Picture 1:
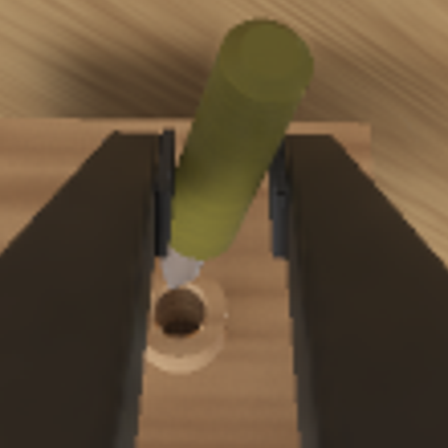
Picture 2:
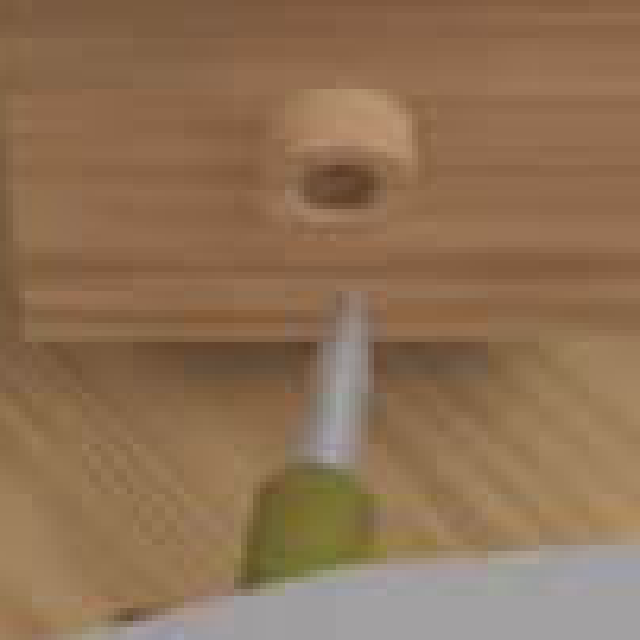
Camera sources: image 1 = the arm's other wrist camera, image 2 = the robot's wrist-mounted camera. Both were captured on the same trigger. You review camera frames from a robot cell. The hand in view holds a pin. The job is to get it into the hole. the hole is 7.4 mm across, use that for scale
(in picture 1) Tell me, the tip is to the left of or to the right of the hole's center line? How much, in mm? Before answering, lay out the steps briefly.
Tip at (170, 287), hole at (179, 310)
Gap along the axis ≈ 9.8 mm
Pushed straight in, it lands at (172, 312)
Its miss has a component of 7.7 px left
Scale that way ≈ 6.91 px/mm
Offset = 7.7 / 6.91 = 1.1 mm
So: left, 1.1 mm
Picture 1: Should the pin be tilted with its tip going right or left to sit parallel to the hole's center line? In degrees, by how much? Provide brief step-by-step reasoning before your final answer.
Tip at (170, 287)
50 mm back along its center line: (243, 114)
If it were straight, that would be at (160, 115)
The difference has a component of 82.9 px right
At about 8.96 px/mm, that's 82.9 / 8.96 = 9.3 mm
Its rear end leans asin(9.3 / 50) = 11° that way, so its tip points left
So: right, 11 degrees
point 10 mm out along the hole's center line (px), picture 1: (178, 283)
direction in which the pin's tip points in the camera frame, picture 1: [-0.19, 0.62, 0.77]
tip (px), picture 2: (354, 284)
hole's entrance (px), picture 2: (338, 194)
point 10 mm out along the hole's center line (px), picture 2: (341, 289)
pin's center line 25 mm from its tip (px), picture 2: (309, 538)
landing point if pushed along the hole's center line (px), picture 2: (350, 191)
